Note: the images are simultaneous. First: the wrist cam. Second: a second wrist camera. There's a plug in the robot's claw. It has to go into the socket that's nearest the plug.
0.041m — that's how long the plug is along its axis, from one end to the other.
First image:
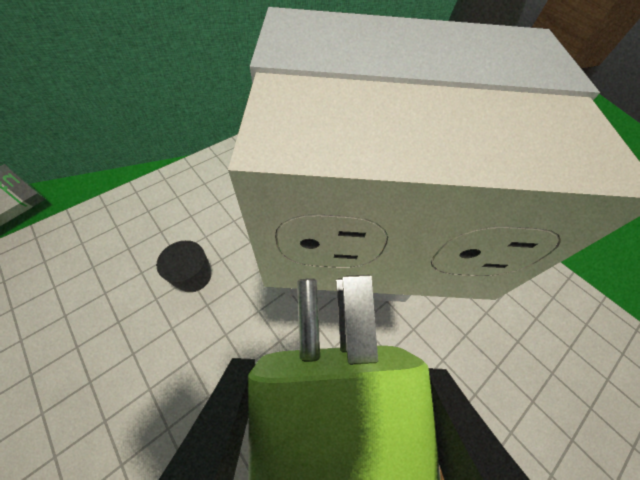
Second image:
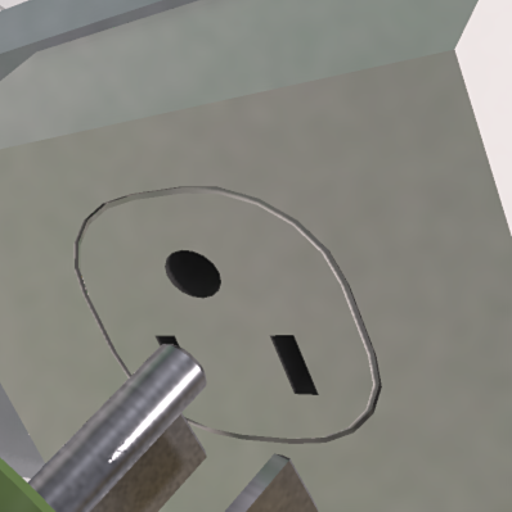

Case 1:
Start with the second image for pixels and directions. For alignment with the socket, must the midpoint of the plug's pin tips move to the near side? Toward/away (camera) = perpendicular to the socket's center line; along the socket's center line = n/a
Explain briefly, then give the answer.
The second image: tip at [216, 411], socket at [214, 323]
The first image: tip at [331, 277], socket at [330, 245]
Let g be the gap along the axis, d the offset away from the second image's camera, and s the offset to the right in the second image
s ≈ 4.0 mm
In the second image it looks 6.3 mm out along the axis: 0.72 g + 0.69 d - 0.02 s = 6.3
In the first image it looks 0.3 mm across the axis (right is positive): 0.7 d + 0.72 s = 0.3
Solving: g = 12.4 mm, d = -3.7 mm
So: No

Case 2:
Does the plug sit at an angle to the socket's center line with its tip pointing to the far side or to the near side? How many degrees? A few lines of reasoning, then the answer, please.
If it were straight, the plug would be seen about 51° from end-on
It's seen about 70° from end-on
Its rear end leans 70 - 51 = 19° to the far side, so its tip points to the near side
So: Near side, 19 deg

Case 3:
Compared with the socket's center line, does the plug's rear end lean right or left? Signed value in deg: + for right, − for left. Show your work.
Tip at [216, 411]
10 mm back along its center line: [138, 497]
If it were straight, that would be at [167, 499]
The difference has a component of 25.7 px left
At about 13.48 px/mm, that's 25.7 / 13.48 = 1.9 mm
Its rear end leans asin(1.9 / 10) = 11° that way, so its tip points right
So: -11
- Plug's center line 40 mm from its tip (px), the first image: [341, 462]
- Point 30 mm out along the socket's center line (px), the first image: [327, 359]
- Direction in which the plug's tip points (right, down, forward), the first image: [-0.05, -0.98, 0.18]
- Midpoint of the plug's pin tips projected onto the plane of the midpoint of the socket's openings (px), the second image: [265, 321]
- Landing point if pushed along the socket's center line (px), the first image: [332, 235]

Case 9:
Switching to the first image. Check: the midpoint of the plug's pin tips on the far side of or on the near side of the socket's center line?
Near side
